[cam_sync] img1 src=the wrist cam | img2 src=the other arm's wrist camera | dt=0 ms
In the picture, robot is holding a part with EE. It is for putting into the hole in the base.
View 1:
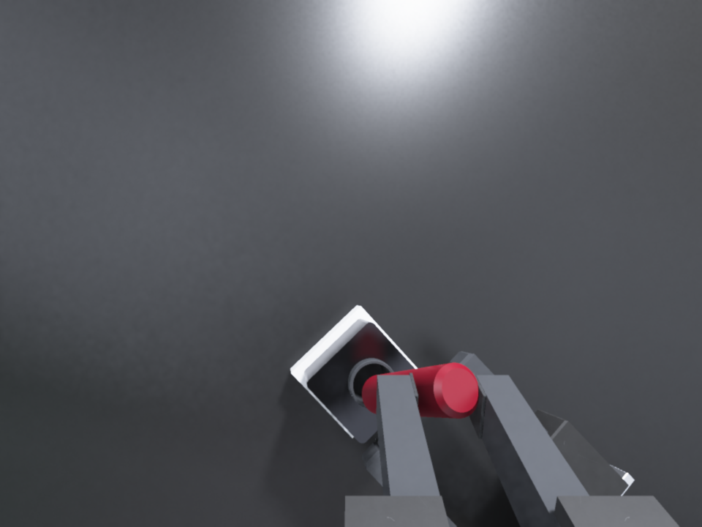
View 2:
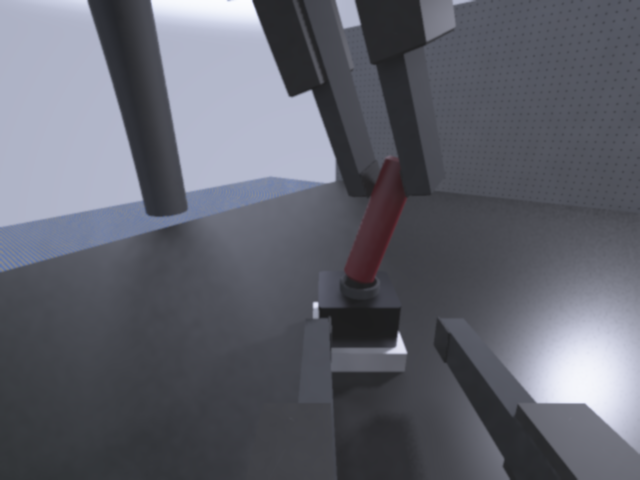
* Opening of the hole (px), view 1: (373, 384)
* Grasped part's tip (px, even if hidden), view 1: (377, 394)
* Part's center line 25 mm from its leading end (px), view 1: (400, 393)
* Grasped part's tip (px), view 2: (357, 277)
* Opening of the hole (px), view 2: (359, 280)
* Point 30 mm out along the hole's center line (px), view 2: (361, 234)
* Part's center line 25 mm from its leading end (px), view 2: (372, 239)
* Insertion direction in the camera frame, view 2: [0.00, 0.93, 0.36]
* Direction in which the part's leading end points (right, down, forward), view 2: [-0.30, 0.91, 0.29]
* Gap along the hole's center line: 4.1 mm
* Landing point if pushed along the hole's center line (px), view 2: (357, 283)
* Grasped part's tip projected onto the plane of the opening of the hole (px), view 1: (375, 392)
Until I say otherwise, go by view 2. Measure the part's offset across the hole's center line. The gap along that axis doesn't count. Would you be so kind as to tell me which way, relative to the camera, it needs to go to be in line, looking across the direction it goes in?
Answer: Away from the camera
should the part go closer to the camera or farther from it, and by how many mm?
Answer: farther from the camera, 4.0 mm
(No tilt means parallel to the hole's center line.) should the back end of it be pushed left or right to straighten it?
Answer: left
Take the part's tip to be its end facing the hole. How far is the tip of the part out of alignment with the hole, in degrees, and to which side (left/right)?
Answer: 17 degrees, left
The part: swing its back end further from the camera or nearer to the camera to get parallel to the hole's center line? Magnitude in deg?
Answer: 6° nearer
